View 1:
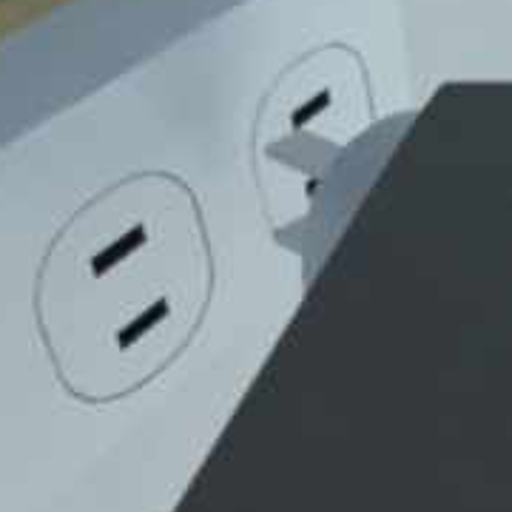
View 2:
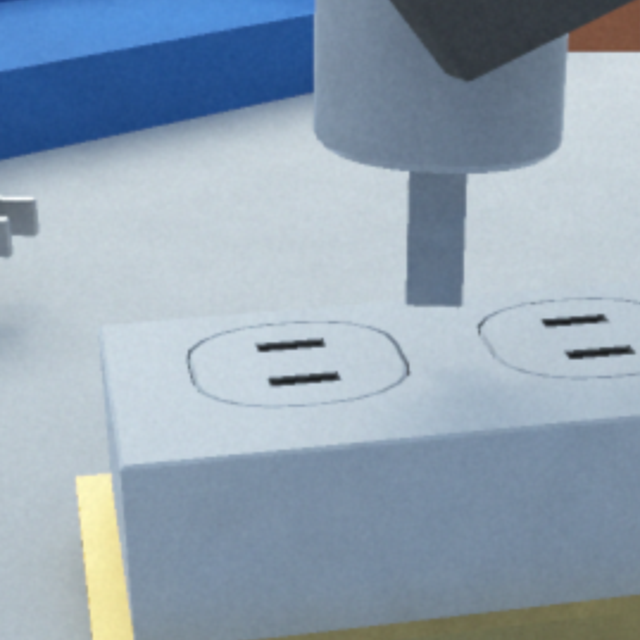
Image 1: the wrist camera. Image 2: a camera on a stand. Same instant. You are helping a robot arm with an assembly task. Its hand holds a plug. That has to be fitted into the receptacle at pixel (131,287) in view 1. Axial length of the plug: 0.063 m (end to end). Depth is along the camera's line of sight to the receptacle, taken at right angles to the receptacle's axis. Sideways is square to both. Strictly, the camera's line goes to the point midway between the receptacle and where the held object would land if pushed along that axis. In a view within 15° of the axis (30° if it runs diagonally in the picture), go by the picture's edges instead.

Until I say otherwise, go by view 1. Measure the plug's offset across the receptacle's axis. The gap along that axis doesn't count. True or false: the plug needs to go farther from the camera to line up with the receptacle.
False
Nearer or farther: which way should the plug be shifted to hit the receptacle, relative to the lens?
Nearer
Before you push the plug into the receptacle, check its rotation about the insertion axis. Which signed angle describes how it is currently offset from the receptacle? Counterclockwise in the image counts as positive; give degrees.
-9.9°
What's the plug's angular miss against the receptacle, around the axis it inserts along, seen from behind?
9.9 degrees clockwise
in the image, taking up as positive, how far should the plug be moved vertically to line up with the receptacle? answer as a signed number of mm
-20.1 mm
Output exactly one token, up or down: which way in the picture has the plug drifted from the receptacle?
up
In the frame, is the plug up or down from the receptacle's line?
It's up from the line in the frame.
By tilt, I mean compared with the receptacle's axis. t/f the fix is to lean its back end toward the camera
false
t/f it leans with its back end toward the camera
true
